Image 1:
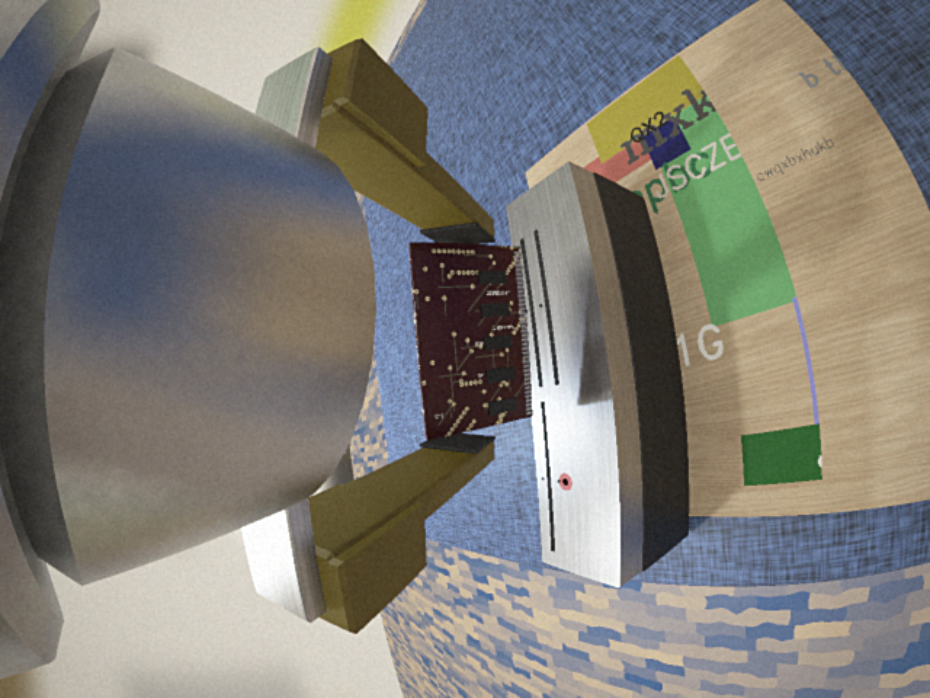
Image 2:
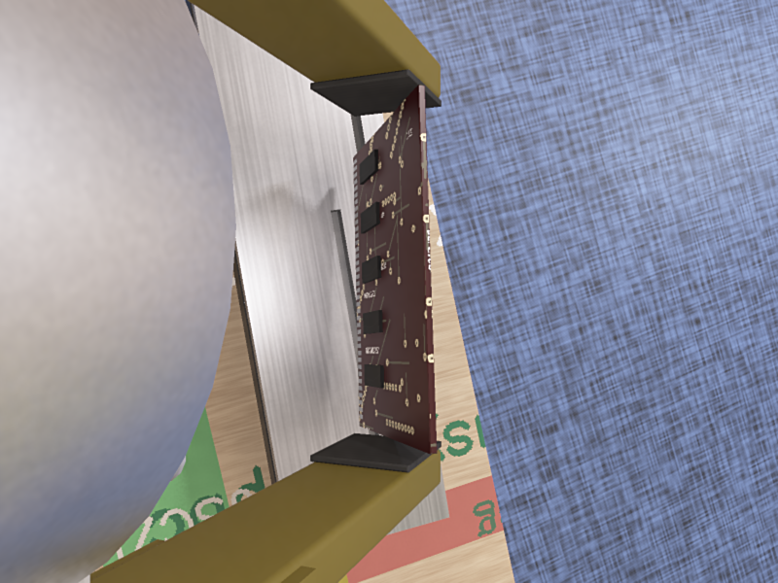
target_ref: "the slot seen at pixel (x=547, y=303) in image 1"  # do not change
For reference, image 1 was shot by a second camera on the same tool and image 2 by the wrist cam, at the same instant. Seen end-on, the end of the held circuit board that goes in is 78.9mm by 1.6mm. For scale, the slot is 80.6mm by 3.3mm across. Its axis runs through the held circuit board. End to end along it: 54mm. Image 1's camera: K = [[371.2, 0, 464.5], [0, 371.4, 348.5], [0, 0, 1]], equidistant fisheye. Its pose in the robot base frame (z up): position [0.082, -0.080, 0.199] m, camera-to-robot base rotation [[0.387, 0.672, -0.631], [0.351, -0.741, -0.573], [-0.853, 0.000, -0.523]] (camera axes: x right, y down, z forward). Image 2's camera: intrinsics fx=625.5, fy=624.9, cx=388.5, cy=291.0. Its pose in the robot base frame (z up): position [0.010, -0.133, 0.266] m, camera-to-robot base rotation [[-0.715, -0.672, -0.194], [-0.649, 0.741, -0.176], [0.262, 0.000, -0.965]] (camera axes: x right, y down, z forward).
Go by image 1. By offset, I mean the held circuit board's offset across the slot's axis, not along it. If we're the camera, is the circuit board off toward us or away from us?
toward us

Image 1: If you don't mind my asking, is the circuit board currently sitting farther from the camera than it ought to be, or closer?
closer

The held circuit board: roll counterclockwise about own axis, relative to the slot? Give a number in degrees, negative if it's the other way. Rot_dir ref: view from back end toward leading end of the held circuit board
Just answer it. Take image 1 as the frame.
-10

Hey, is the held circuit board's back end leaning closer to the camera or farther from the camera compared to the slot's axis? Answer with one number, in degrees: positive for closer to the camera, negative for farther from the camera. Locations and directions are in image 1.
-3

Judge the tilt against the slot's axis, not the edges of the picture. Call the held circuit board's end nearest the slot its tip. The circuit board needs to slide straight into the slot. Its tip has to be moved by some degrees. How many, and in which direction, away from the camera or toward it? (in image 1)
3 degrees, away from the camera.

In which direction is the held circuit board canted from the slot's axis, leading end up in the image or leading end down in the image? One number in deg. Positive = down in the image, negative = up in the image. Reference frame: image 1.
-6

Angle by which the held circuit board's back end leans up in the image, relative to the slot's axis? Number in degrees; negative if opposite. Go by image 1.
-6
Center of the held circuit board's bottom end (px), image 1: (527, 331)
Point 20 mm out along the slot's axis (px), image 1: (515, 300)
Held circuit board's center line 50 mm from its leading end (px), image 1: (425, 340)
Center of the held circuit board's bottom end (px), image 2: (358, 289)
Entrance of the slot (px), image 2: (357, 334)
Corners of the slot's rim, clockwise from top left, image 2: (330, 211), (340, 209), (382, 455), (373, 458)
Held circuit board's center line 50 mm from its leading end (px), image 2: (421, 266)
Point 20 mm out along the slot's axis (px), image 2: (371, 339)
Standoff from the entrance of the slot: 16.0 mm
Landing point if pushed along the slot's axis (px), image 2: (347, 289)
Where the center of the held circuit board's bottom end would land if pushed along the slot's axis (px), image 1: (551, 332)

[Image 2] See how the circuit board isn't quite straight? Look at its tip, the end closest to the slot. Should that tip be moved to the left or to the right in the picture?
Right

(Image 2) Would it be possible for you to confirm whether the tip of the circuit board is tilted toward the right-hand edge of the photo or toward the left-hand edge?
It is tilted toward the left-hand edge.
